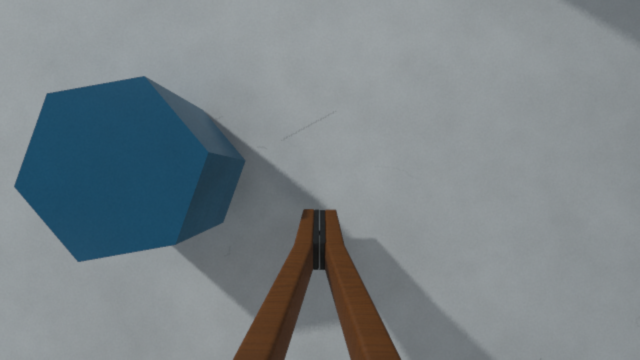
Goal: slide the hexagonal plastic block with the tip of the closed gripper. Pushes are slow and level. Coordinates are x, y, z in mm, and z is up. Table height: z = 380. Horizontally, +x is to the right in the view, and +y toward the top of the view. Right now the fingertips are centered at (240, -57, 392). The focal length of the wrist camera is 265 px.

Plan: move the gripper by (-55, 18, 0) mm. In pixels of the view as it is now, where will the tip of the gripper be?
(198, 183)

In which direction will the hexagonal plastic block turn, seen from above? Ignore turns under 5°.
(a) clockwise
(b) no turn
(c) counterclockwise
b
